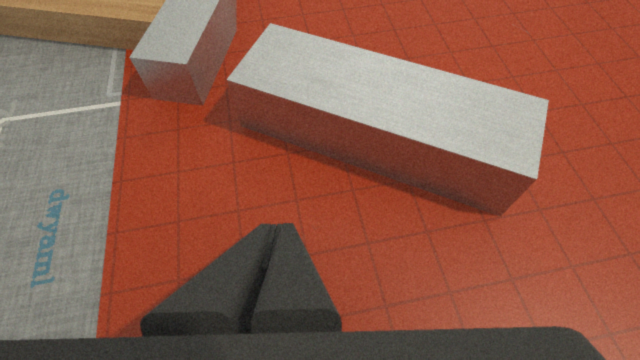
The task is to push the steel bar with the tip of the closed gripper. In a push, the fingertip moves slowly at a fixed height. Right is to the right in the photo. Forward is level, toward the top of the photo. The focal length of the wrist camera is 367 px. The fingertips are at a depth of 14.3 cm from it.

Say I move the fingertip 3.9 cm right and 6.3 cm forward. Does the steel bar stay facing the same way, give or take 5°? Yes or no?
No
